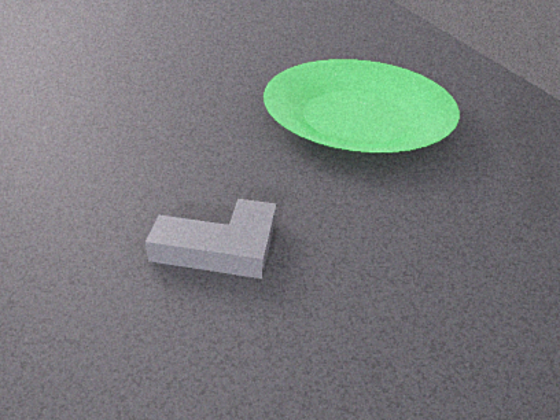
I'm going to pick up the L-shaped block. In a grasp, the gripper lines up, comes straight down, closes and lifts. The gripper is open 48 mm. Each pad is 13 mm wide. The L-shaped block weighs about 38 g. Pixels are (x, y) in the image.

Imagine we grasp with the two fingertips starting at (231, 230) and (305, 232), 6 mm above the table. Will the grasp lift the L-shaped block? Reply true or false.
false
